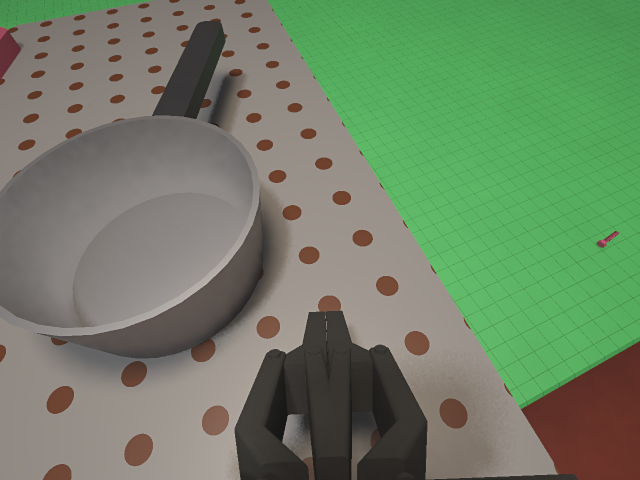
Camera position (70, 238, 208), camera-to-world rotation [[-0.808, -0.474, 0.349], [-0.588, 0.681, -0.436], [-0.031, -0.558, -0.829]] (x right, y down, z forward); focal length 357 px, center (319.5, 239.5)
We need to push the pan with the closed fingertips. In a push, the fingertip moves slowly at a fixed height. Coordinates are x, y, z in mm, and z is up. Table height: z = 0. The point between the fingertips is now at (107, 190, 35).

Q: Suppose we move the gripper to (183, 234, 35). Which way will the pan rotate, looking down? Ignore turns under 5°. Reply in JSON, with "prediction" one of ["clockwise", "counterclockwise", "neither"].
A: {"prediction": "clockwise"}

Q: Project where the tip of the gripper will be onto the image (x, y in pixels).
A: (158, 316)

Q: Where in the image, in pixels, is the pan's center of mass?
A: (158, 232)

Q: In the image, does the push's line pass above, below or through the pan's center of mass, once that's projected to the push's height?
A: Below it

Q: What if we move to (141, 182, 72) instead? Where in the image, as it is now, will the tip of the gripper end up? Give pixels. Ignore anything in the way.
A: (275, 247)

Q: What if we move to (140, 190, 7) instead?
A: (282, 316)
